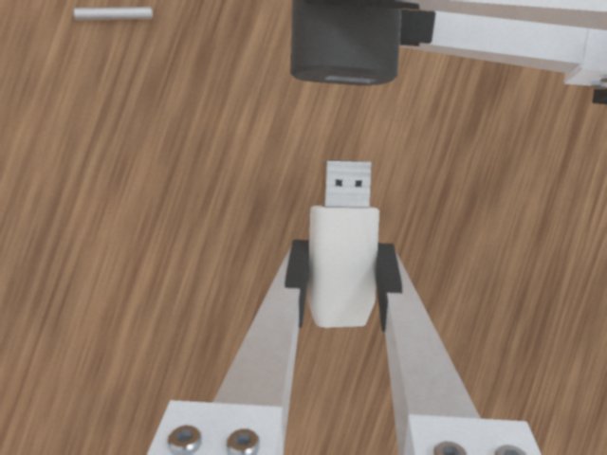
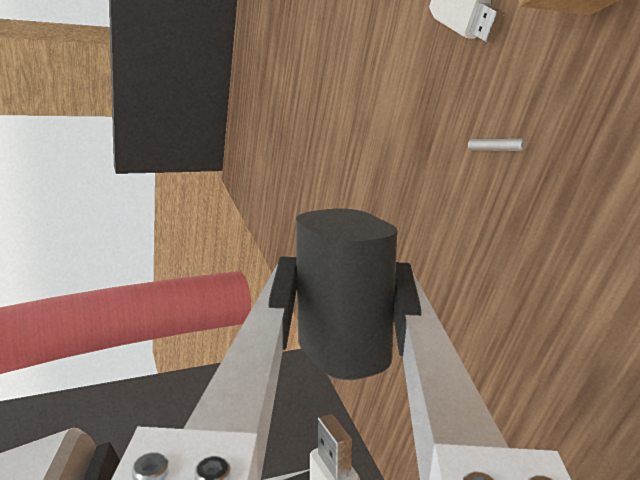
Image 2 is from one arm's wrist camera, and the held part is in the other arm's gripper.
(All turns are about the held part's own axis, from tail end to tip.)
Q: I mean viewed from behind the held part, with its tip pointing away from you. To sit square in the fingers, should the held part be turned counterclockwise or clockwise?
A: counterclockwise

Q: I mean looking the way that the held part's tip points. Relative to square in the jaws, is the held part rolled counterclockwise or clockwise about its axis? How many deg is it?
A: clockwise, 17 deg

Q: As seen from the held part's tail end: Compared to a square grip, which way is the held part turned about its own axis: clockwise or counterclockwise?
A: clockwise

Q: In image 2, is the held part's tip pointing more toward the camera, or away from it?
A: toward

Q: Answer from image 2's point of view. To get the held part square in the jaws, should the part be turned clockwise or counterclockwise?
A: clockwise
